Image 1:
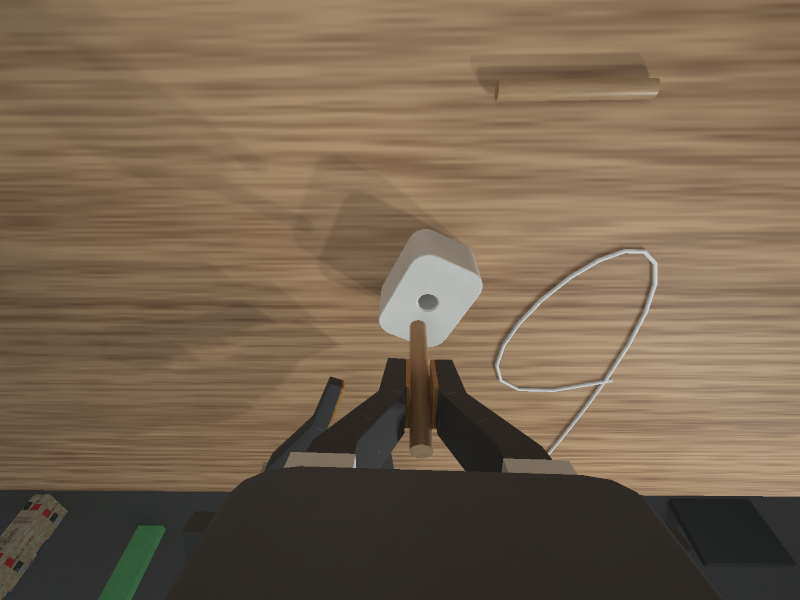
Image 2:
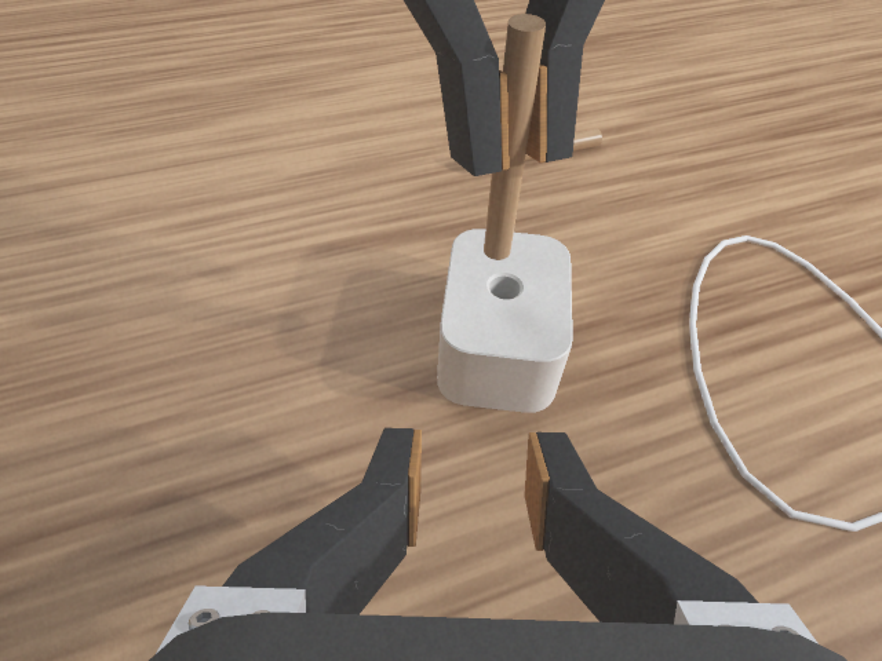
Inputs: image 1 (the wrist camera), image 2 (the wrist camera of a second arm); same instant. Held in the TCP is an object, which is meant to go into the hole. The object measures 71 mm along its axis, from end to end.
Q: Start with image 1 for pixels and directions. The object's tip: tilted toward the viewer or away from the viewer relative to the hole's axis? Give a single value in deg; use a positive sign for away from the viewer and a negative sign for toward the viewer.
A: 1

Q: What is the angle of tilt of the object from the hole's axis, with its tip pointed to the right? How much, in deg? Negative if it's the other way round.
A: 1

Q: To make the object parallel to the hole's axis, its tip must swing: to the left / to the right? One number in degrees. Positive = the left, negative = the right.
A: 1

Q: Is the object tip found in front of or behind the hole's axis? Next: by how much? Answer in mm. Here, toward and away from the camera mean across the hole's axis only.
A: 0.6 mm behind

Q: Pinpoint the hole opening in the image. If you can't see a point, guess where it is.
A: (427, 303)

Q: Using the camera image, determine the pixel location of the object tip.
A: (418, 326)

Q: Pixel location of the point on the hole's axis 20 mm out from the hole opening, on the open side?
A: (429, 325)

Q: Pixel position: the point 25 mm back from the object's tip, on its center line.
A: (418, 360)

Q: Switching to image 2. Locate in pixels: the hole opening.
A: (505, 285)

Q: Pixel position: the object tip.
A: (497, 250)

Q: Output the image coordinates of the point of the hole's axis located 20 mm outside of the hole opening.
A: (512, 243)

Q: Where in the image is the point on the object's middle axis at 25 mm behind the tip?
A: (505, 186)

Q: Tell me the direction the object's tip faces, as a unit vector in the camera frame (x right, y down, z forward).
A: [-0.03, 0.63, 0.78]

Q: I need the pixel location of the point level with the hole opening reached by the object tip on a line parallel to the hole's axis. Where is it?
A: (490, 292)

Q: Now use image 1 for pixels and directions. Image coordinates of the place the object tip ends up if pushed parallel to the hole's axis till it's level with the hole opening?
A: (417, 304)
